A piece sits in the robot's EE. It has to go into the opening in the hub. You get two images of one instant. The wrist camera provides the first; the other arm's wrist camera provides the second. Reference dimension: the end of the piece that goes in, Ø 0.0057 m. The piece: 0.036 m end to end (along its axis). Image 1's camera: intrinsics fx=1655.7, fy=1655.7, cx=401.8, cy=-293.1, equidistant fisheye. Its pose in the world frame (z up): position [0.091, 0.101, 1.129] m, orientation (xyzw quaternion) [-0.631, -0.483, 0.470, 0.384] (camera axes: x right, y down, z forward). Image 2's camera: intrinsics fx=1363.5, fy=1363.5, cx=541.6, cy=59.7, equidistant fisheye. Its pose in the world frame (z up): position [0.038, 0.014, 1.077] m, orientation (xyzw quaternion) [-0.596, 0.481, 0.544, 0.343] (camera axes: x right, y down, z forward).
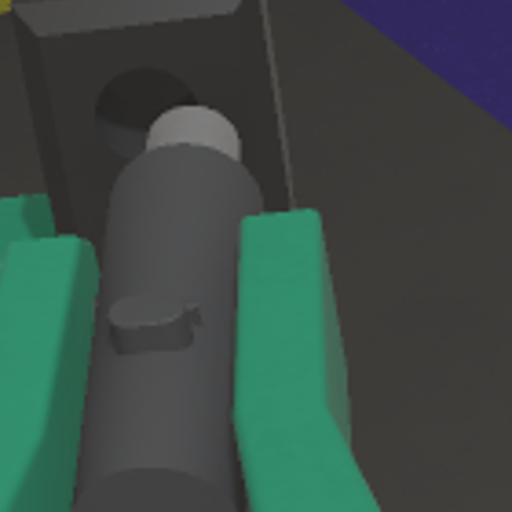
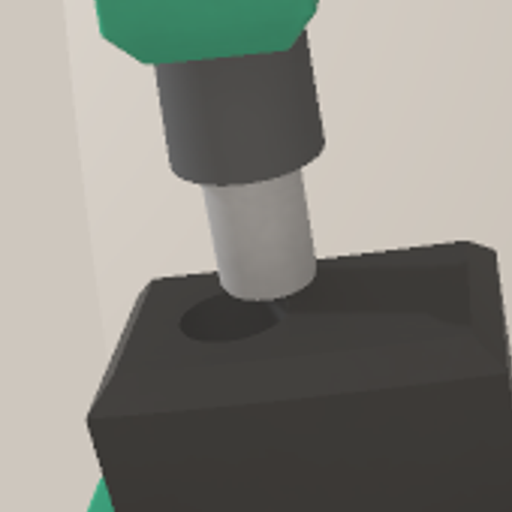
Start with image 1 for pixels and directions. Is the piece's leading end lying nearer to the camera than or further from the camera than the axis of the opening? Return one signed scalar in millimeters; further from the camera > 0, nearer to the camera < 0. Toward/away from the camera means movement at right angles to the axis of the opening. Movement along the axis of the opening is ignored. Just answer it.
1.4
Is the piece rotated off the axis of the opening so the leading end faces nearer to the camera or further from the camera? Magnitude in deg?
Nearer, 3°
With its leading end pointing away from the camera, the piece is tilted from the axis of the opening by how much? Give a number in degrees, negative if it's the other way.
-3
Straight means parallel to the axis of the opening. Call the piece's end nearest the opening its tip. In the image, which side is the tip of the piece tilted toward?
Right
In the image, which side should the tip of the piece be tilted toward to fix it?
Left
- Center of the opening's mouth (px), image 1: [147, 115]
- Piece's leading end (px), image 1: [193, 144]
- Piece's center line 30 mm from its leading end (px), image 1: [163, 452]
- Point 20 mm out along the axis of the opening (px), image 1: [135, 280]
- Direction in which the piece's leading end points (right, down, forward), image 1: [-0.07, -0.23, 0.97]
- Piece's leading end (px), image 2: [269, 277]
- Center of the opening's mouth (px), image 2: [234, 314]
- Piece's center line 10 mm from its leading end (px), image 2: [241, 118]
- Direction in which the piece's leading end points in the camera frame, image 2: [0.07, 0.94, 0.34]
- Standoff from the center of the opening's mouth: 0.9 mm
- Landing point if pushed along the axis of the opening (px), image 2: [272, 290]
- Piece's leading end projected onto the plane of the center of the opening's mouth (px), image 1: [193, 138]
